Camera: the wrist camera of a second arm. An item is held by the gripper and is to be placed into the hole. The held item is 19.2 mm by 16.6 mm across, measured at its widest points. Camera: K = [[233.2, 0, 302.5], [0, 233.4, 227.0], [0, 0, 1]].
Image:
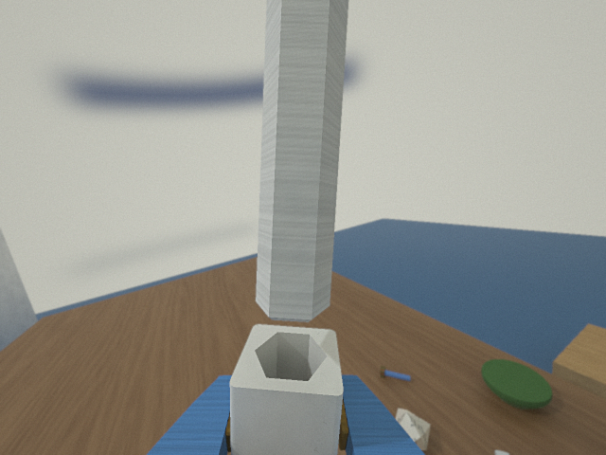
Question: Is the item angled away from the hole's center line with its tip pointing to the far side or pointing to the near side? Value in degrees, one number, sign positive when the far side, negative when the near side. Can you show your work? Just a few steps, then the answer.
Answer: Tip at [292, 307]
50 mm back along its center line: [302, 107]
If it were straight, that would be at [301, 97]
The difference has a component of 8.3 px to the far side
At about 1.44 px/mm, that's 8.3 / 1.44 = 5.8 mm
Its tail end leans asin(5.8 / 50) = 7° that way, so its tip points to the near side
Answer: -7
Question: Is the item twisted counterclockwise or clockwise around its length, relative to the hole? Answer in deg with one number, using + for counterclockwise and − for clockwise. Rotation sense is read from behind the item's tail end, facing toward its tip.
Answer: 1
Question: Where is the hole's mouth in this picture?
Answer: [290, 353]
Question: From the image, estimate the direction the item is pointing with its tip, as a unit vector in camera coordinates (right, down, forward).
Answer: [-0.05, 1.00, 0.08]
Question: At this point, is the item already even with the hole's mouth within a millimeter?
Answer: No
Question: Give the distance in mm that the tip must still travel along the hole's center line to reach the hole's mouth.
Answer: 13.0 mm
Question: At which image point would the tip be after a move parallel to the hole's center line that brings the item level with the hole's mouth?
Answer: [290, 352]
